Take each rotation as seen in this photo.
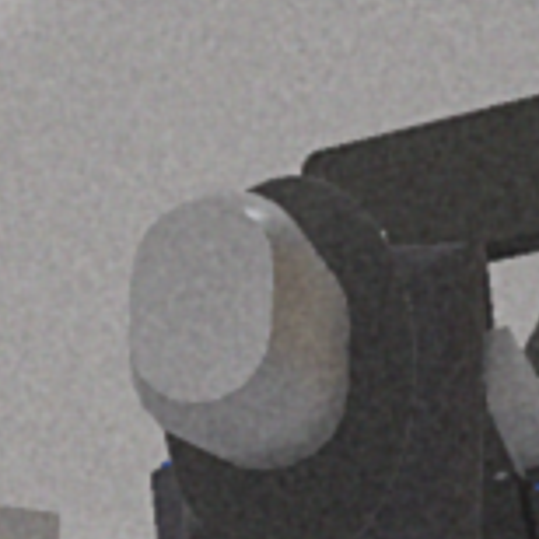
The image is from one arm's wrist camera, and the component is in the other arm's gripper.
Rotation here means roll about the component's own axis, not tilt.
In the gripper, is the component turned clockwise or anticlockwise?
clockwise
